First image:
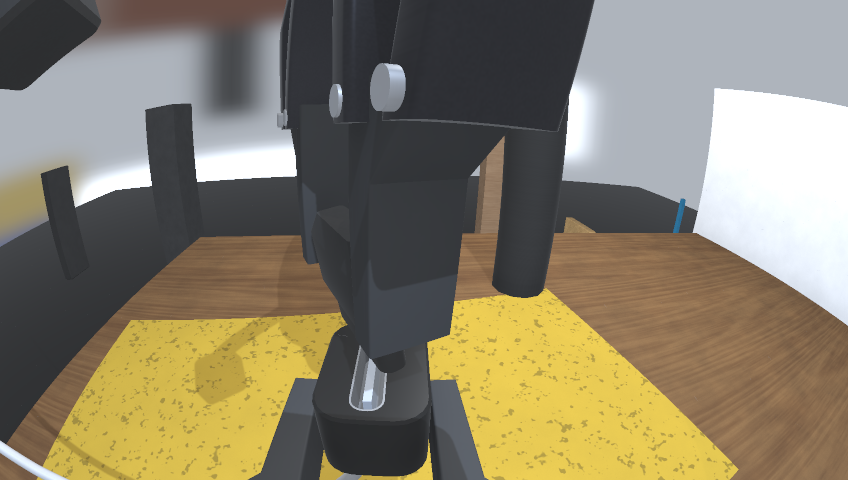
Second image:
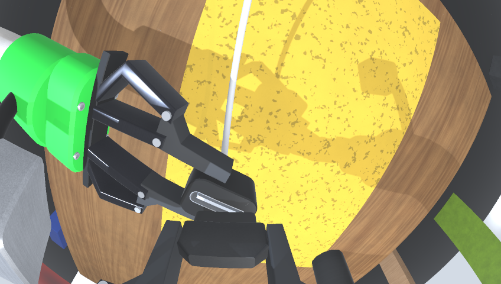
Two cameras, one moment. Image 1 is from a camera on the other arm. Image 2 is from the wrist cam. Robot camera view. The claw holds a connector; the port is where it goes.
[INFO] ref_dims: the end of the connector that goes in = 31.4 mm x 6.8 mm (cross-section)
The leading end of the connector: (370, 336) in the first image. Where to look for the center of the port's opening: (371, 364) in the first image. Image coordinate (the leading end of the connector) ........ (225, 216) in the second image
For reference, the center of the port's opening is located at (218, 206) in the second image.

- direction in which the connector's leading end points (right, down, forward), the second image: [-0.04, -0.26, 0.96]
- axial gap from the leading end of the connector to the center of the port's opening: 5.8 mm
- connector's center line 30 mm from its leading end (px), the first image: (346, 228)
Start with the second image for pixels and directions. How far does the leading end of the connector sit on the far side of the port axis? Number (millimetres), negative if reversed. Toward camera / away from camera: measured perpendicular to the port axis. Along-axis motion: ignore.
1.2
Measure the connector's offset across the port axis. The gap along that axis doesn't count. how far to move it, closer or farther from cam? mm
closer, 1.2 mm
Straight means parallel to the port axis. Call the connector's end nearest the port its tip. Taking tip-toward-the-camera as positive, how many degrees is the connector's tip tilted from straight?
-9 degrees
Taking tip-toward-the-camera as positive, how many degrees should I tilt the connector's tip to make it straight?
9 degrees
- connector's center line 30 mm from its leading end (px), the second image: (221, 259)
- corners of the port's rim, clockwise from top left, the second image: (193, 190), (246, 213), (240, 220), (188, 199)
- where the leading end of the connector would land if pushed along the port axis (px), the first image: (371, 353)
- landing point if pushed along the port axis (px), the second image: (226, 209)
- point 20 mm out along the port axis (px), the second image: (214, 235)
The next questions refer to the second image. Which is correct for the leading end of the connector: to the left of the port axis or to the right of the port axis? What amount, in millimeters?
right, 4.5 mm
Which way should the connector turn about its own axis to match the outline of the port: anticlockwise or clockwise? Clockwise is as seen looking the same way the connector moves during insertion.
clockwise
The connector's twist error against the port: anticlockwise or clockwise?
The twist error is anticlockwise.
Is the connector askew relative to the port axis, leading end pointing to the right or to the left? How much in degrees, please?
right, 1°
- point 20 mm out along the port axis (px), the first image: (368, 296)
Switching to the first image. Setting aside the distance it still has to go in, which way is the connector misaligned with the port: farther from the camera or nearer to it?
Farther
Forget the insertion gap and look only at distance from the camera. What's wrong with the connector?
Too far from the camera.
